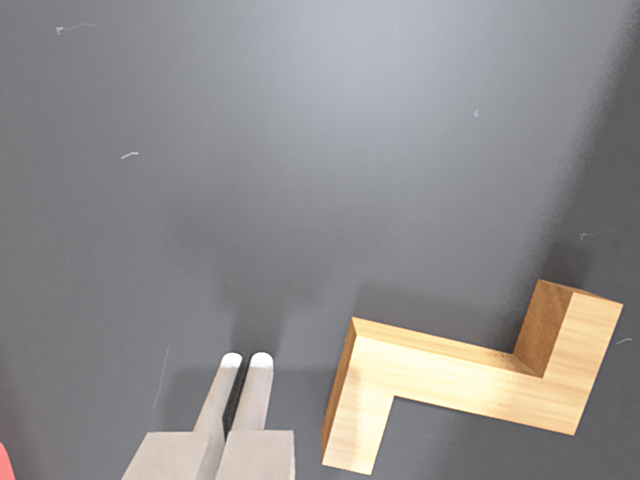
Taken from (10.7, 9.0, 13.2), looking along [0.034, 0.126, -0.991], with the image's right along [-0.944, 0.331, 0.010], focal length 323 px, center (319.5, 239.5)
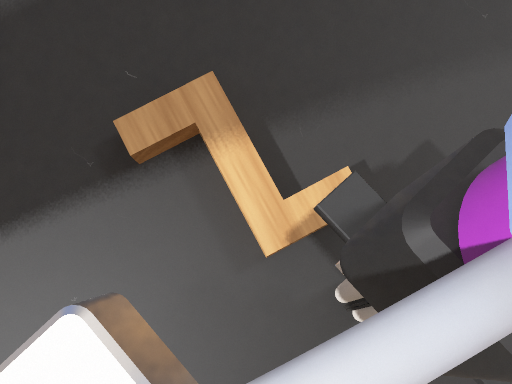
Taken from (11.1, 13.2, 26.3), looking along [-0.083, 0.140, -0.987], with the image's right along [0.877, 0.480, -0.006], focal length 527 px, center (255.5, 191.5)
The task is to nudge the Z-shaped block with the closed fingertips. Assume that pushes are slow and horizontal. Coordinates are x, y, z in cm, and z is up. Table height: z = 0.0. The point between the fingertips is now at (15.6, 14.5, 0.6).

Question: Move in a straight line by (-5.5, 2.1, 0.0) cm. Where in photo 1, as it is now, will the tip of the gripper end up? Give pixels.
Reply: (390, 368)

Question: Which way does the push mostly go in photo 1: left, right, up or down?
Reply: right

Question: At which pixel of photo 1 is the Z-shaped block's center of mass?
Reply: (457, 373)

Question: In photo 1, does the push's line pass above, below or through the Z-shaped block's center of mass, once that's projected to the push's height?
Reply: Through it

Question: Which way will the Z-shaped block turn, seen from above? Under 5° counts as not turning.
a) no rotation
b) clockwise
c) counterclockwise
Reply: a
